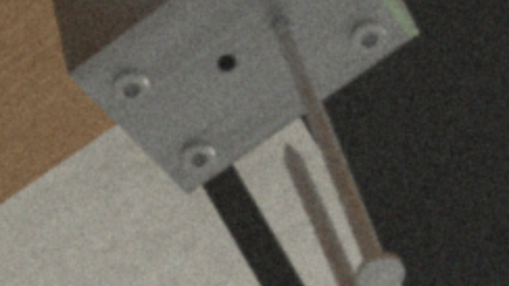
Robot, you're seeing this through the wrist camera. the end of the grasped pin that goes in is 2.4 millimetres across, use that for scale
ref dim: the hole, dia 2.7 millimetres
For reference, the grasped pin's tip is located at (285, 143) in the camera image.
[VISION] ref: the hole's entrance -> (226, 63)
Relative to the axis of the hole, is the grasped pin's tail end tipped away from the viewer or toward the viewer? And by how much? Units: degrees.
away, 1 degree

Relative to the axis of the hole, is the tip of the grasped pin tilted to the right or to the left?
left

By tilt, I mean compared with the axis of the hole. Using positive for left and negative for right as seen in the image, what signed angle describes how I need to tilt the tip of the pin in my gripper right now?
-3°

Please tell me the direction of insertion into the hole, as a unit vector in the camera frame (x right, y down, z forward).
[-0.26, -0.71, 0.66]

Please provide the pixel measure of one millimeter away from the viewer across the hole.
6.6

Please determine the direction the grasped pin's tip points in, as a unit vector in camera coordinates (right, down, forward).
[-0.30, -0.71, 0.64]

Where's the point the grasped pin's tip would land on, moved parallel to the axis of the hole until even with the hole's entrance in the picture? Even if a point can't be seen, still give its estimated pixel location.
(251, 50)
